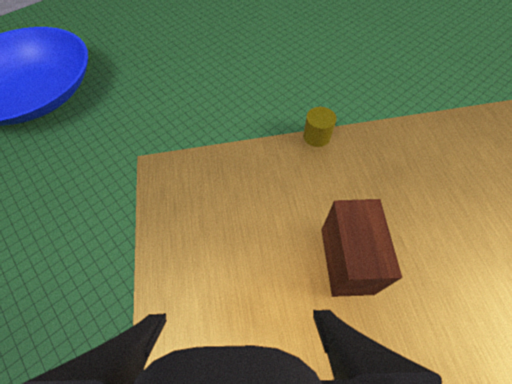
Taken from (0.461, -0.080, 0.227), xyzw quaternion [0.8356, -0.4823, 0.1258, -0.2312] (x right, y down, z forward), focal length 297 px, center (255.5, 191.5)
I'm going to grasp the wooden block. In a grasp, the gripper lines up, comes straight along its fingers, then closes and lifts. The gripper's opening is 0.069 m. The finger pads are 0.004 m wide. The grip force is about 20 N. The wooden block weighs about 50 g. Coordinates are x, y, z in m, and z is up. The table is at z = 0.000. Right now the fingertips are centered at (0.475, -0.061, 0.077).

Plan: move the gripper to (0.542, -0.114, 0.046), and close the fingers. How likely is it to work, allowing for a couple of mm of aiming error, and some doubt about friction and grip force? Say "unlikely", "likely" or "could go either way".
likely
